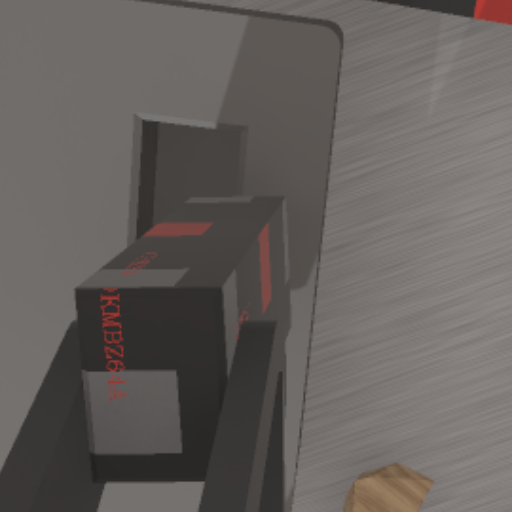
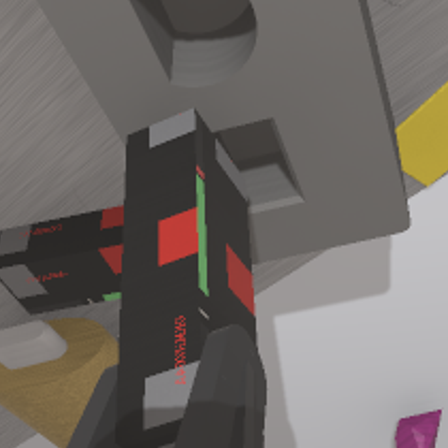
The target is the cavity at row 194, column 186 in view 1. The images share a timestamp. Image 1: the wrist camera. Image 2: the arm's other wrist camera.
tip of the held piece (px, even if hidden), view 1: (243, 261)
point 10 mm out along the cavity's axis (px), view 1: (178, 204)
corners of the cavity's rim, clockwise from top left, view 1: (141, 120), (240, 132), (229, 266), (133, 255)
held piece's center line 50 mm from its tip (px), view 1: (197, 327)
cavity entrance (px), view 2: (250, 171)
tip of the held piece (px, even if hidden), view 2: (188, 156)
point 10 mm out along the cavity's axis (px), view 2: (250, 200)
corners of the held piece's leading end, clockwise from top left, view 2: (132, 134), (192, 109), (240, 176), (184, 197)
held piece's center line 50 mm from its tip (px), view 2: (192, 327)
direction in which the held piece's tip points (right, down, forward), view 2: [-0.12, -0.84, 0.53]
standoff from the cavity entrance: 2.4 mm
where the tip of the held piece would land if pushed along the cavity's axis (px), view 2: (188, 149)
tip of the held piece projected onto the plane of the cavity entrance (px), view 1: (244, 258)

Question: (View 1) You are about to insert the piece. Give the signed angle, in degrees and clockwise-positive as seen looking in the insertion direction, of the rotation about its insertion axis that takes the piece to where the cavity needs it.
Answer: +8°

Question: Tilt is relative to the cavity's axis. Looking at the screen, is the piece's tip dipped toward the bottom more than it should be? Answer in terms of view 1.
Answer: Yes

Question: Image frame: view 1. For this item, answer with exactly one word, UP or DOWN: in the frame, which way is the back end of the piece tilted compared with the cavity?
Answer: UP

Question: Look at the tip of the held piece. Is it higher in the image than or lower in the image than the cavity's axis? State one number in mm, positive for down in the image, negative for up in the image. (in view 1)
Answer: +12.2

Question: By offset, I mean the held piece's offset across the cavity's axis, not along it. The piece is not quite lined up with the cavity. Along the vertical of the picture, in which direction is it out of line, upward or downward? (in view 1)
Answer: Downward

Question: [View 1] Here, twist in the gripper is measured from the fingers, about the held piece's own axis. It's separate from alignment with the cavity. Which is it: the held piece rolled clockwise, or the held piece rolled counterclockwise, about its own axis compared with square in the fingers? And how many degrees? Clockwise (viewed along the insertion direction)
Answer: counterclockwise, 1°

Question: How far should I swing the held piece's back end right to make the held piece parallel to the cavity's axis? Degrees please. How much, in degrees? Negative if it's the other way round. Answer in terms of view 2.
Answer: -3

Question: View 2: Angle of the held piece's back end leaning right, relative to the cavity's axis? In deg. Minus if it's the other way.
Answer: +3
